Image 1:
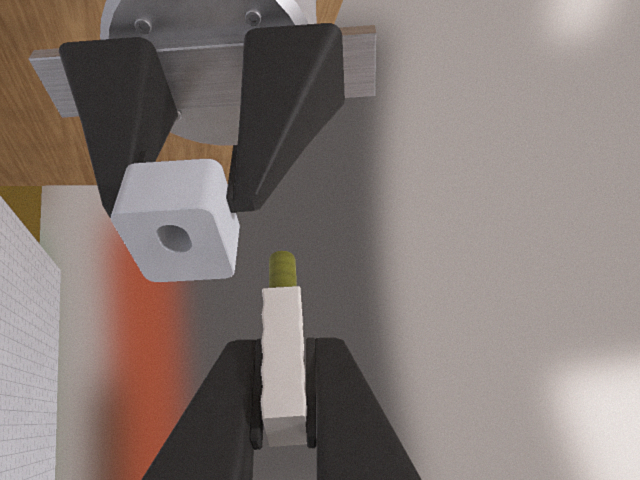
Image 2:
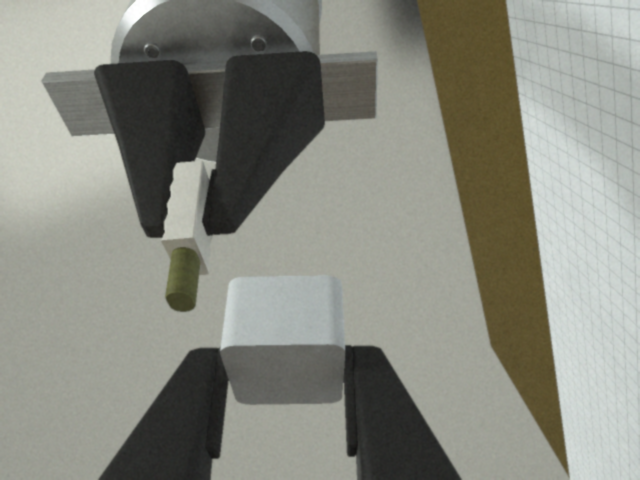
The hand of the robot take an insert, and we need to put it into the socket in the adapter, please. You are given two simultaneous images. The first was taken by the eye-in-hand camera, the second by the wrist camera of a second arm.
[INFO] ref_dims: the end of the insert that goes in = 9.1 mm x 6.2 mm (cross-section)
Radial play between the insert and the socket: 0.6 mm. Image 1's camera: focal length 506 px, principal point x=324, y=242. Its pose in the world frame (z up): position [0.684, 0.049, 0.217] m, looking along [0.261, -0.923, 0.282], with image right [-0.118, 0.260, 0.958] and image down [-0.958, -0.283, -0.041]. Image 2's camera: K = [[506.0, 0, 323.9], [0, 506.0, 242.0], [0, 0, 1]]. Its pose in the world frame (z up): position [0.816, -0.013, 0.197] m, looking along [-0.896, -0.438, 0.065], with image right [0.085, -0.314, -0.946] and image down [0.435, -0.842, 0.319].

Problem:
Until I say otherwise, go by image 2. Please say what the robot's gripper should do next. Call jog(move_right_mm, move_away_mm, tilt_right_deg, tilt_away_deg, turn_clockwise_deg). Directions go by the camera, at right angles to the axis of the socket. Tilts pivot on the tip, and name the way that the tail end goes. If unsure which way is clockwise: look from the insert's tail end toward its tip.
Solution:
jog(23.4, -10.8, 3, 1, -3)
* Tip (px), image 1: x=282, y=262
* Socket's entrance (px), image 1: x=174, y=239
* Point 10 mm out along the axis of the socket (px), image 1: x=167, y=273
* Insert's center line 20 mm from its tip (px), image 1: x=284, y=335
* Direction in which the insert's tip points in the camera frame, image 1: [-0.07, -0.75, 0.65]
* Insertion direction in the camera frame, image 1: [-0.02, -0.78, 0.63]
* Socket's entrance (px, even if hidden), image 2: x=285, y=302
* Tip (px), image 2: x=180, y=302
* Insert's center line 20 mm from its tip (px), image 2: x=189, y=236
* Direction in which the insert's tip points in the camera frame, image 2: [0.07, 0.78, -0.62]
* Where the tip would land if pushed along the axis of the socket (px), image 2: x=177, y=318
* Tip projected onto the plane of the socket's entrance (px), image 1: x=282, y=248
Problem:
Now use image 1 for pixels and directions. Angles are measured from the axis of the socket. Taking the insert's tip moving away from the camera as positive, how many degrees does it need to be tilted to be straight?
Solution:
-2°
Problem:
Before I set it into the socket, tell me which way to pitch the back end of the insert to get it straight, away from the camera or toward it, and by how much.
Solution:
Away from the camera by 2°
